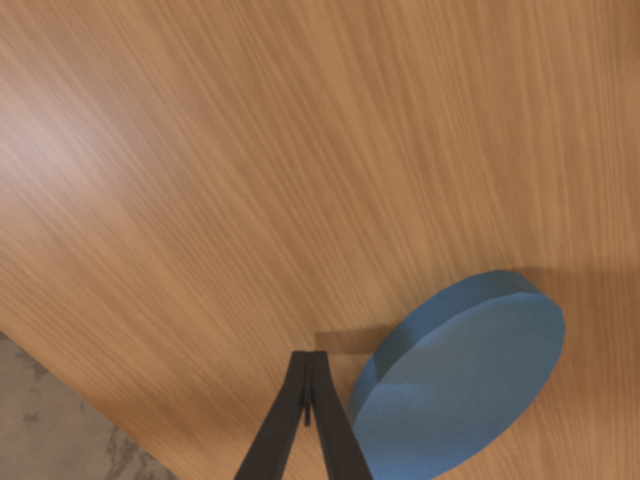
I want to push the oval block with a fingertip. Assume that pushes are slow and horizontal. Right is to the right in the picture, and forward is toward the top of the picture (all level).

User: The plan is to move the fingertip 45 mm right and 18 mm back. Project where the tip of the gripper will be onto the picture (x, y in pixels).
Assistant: (408, 391)

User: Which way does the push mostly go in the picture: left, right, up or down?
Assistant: right

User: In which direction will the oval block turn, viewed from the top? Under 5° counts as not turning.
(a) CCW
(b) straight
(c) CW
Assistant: b
